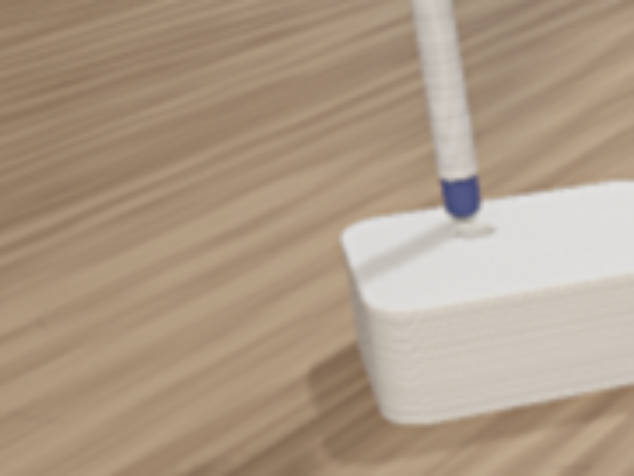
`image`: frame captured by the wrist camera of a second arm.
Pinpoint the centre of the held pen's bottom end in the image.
(464, 214)
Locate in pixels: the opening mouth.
(474, 230)
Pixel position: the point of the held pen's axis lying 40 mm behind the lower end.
(433, 18)
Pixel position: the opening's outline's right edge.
(494, 228)
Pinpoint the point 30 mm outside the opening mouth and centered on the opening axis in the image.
(457, 86)
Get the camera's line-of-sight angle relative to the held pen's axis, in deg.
72.6°
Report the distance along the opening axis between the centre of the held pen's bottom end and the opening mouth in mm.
1.7 mm
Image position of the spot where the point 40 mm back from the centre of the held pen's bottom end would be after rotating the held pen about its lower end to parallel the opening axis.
(441, 20)
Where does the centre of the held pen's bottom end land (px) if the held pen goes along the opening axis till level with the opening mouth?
(465, 221)
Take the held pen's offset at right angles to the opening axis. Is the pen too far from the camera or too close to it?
Too far from the camera, by 5.5 mm.
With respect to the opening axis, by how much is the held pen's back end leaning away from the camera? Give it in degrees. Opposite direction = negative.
3.2
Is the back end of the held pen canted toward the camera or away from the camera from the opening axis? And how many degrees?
away, 3.2°
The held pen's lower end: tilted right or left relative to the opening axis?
right
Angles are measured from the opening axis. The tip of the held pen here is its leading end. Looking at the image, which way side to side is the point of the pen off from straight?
Right
